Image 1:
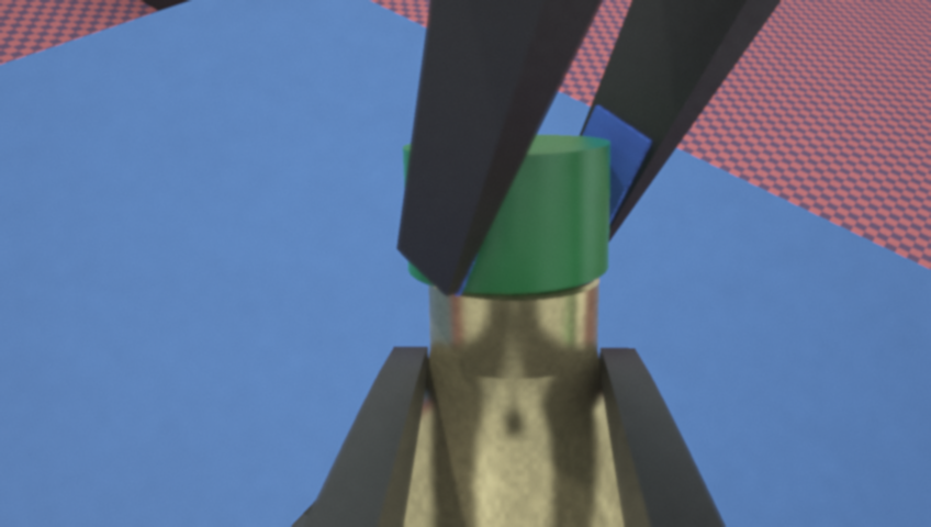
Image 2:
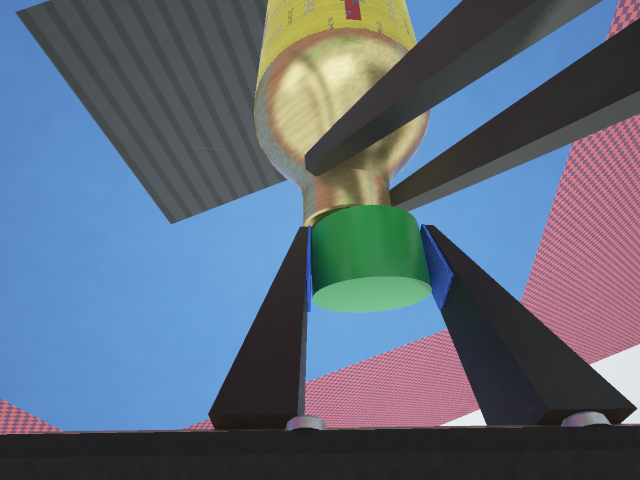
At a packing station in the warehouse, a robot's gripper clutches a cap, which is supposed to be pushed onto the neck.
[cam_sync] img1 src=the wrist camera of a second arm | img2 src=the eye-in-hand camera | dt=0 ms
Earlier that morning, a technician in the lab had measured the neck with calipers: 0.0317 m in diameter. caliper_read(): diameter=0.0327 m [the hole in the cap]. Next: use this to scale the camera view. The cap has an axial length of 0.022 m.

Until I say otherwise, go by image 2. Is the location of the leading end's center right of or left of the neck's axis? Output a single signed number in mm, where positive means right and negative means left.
5.3
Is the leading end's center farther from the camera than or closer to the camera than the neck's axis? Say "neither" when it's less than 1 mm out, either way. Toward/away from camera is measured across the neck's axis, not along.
closer
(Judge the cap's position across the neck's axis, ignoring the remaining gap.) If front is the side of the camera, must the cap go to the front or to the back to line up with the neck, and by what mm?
To the back, 2.2 mm.
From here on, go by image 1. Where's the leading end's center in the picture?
(507, 267)
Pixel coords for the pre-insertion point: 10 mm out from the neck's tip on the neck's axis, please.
(513, 221)
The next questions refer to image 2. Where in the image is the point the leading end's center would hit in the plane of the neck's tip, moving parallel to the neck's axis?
(363, 227)
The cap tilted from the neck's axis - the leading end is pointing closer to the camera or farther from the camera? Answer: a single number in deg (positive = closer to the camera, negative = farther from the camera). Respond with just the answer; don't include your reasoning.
0
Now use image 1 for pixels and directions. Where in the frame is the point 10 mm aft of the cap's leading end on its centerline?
(506, 211)
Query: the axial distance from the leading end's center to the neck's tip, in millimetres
2.7
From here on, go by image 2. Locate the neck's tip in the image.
(347, 231)
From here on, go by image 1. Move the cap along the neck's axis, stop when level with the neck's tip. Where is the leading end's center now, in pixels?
(507, 281)
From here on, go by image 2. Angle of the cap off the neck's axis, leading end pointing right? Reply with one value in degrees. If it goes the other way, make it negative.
-1
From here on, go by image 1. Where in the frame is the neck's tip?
(513, 274)
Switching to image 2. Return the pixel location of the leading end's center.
(363, 234)
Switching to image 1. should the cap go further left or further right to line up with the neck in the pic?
further right
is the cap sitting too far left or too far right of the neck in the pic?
too far left
